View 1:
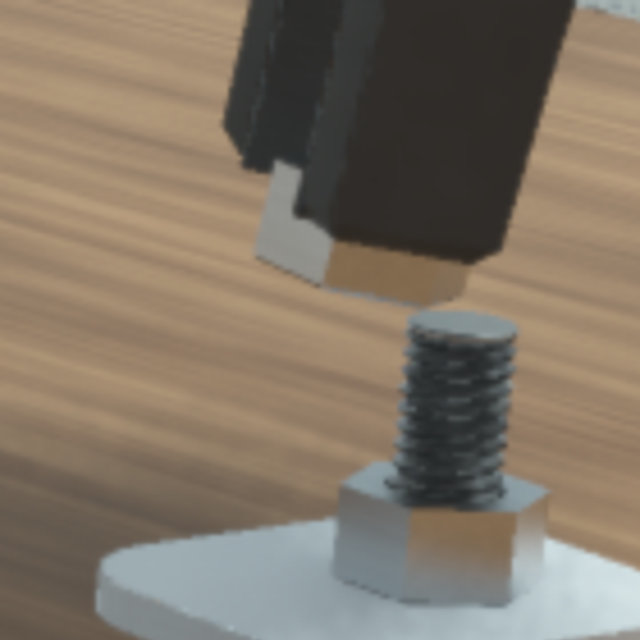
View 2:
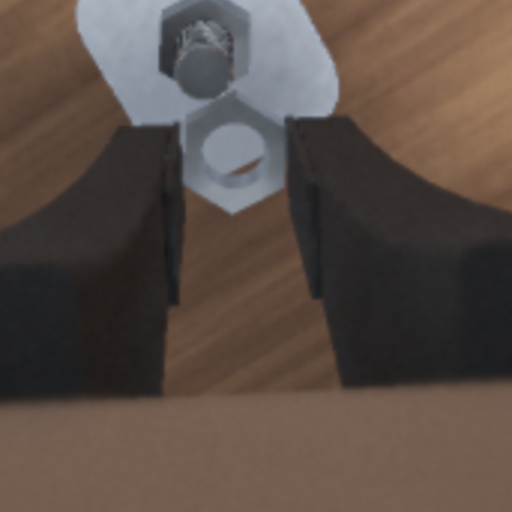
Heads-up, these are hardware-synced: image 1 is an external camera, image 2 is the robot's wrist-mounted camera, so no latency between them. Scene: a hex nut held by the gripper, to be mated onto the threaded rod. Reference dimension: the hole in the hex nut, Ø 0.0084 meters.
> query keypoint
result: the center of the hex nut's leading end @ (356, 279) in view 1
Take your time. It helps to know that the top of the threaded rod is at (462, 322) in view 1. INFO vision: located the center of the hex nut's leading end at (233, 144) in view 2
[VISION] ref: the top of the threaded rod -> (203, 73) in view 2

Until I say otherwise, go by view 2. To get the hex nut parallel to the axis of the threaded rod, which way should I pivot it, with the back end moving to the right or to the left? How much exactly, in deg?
0°
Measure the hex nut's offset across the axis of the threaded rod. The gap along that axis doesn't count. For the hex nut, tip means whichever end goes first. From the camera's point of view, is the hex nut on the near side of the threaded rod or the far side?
The far side.
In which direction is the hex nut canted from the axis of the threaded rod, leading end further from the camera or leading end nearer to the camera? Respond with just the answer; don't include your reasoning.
further
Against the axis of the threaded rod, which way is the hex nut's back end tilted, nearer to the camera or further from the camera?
nearer
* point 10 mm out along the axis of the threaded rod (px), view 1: (478, 177)
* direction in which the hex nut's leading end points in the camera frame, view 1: [-0.20, 0.92, 0.34]
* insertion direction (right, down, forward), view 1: [-0.05, 0.93, 0.36]
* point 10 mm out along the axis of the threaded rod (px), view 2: (203, 98)
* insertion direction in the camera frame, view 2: [0.01, -0.30, 0.96]
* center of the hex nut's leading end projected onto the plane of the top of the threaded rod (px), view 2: (232, 134)
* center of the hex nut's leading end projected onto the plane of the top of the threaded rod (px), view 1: (351, 331)
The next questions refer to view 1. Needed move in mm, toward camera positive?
-5.8 mm
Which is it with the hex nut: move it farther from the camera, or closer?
Move it farther from the camera, 5.8 mm.
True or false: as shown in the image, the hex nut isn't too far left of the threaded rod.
False
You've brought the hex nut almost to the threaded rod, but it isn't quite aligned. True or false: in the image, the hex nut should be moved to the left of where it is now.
False
